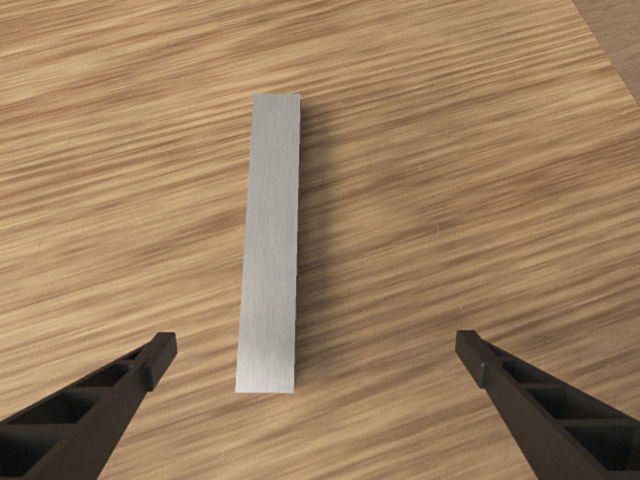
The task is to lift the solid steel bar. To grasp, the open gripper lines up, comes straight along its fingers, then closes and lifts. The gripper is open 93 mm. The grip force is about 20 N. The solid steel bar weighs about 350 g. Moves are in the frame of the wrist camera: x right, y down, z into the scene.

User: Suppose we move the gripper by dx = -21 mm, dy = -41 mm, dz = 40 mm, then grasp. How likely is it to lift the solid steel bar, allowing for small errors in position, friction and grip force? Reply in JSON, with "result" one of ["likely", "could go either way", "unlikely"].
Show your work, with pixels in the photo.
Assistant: Open fingertips: [164, 224] and [376, 223]
Their height above the table: 9 mm
Way in: clear.
The fingers overlap it by 9 mm from their tips.
Width at the pads: 21 mm
Once gripped, the pads press on it head-on.
Weight: about 350 g
Center of mass: [273, 232]
The pads can hold that.
Answer: {"result": "likely"}

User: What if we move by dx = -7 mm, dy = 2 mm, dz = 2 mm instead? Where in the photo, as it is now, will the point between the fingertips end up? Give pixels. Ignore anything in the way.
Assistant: [295, 347]

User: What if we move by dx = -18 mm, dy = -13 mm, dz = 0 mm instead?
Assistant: [261, 301]

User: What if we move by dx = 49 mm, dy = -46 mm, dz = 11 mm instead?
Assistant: [452, 206]

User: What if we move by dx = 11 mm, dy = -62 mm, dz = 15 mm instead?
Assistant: [347, 166]

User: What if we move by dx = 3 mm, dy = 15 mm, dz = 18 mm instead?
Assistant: [326, 369]
